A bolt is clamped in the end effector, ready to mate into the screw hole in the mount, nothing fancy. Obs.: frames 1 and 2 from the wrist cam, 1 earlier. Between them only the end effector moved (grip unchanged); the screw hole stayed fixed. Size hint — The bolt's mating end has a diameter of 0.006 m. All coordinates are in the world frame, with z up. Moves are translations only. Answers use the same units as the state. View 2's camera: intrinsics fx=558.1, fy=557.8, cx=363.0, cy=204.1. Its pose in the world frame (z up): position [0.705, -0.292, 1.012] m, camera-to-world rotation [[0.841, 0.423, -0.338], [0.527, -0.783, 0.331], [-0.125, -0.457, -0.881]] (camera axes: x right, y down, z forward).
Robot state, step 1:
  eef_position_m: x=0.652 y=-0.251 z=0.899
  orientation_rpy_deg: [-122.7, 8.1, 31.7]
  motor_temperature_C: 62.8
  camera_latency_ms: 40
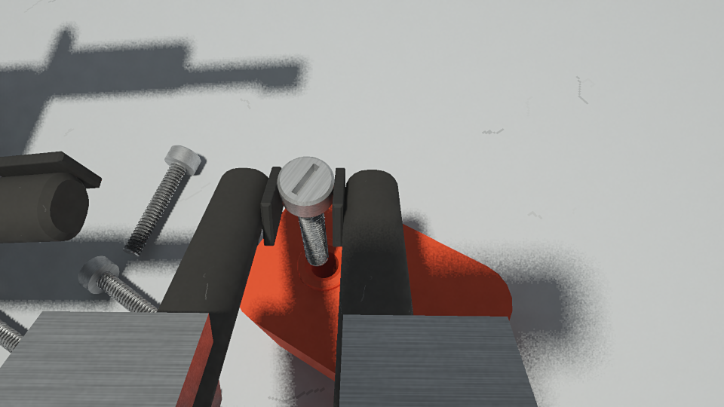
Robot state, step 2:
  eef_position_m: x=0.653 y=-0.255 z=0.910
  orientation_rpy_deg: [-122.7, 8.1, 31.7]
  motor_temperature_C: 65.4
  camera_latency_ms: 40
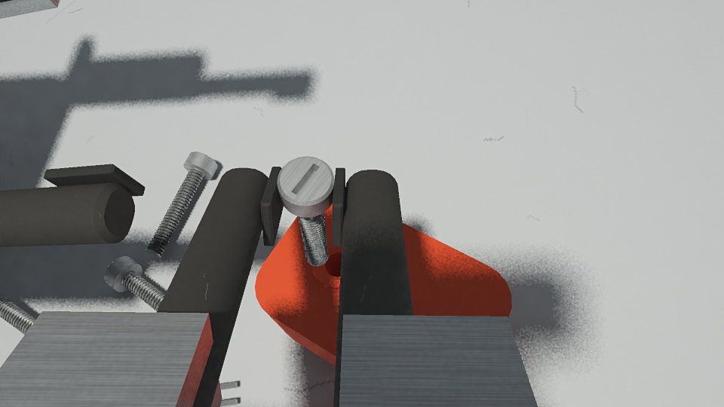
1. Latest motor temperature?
65.4 C

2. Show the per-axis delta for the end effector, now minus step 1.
x=0.001 y=-0.004 z=0.011

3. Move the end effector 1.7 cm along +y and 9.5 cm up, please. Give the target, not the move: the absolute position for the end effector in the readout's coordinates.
x=0.653 y=-0.238 z=1.005
